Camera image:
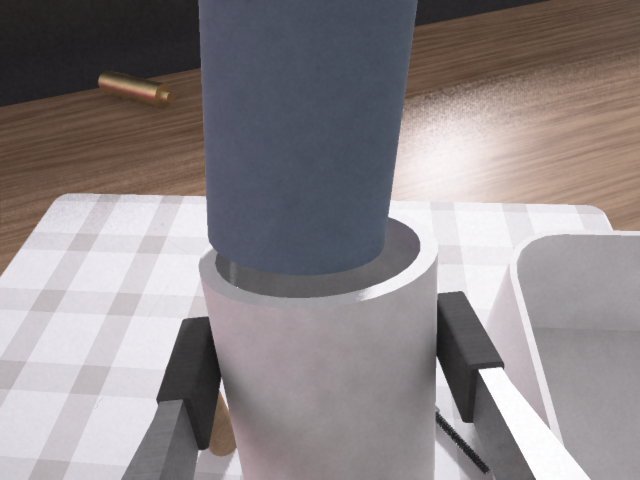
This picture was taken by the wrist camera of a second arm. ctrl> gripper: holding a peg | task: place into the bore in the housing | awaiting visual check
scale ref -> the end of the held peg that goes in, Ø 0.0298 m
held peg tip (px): x=297, y=232
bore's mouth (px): x=317, y=245
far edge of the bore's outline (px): x=312, y=211
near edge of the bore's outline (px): x=325, y=296
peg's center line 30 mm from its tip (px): x=306, y=42
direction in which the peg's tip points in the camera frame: [-0.06, 0.91, 0.42]
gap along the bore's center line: 2.4 mm
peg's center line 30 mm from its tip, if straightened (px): x=275, y=43
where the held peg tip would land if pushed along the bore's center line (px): x=298, y=245

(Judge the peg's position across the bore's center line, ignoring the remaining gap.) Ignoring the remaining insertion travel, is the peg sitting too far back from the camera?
Yes.

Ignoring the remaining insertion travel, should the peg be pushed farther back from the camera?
No.

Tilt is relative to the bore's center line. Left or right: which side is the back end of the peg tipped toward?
Right

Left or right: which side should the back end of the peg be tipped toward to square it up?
Left

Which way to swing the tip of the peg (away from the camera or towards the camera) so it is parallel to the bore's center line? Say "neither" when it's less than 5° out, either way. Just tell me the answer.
neither

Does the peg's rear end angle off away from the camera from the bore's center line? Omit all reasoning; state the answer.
no
